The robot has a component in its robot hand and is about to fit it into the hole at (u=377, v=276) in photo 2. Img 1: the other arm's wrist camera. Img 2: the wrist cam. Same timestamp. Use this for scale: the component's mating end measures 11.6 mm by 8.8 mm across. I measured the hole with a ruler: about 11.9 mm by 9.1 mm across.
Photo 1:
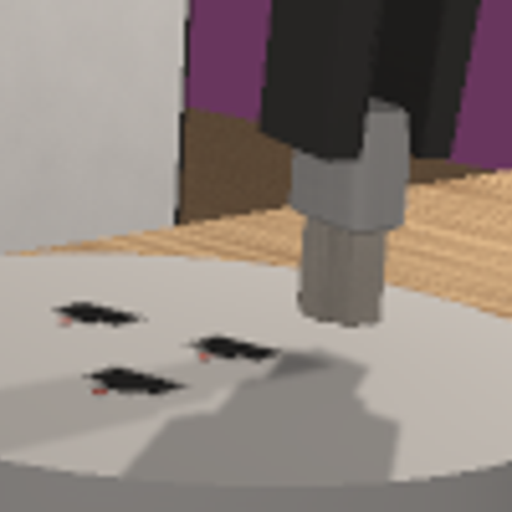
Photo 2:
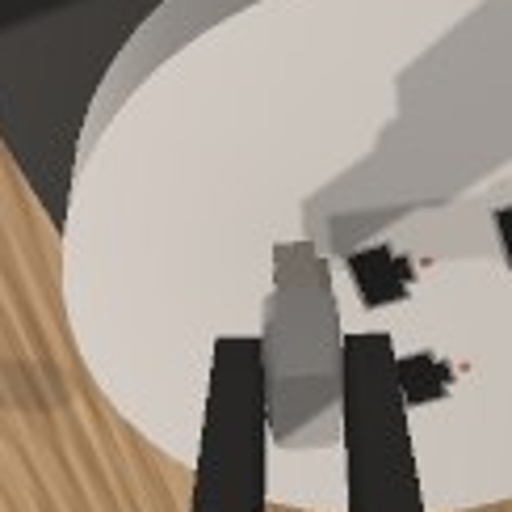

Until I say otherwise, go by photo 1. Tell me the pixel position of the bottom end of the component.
[338, 315]
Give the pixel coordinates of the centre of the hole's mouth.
[236, 348]
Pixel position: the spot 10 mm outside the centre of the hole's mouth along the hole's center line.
[240, 282]
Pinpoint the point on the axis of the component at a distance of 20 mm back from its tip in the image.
[348, 185]
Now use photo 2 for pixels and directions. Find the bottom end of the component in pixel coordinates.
[294, 270]
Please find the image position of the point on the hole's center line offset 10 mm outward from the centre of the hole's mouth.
[382, 317]
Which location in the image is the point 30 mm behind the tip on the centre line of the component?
[305, 400]
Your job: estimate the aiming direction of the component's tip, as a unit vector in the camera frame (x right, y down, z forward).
[-0.05, -0.68, 0.73]
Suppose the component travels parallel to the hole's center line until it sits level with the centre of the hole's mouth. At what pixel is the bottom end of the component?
[292, 249]
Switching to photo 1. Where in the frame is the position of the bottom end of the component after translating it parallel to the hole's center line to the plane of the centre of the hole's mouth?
[336, 349]
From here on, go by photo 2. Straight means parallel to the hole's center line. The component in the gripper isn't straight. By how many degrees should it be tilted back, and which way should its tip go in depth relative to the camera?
3°, tip toward the camera
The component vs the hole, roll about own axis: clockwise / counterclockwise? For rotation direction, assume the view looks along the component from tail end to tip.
clockwise
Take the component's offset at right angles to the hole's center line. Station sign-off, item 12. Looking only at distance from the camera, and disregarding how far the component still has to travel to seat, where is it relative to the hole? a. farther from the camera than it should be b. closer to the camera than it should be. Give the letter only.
b
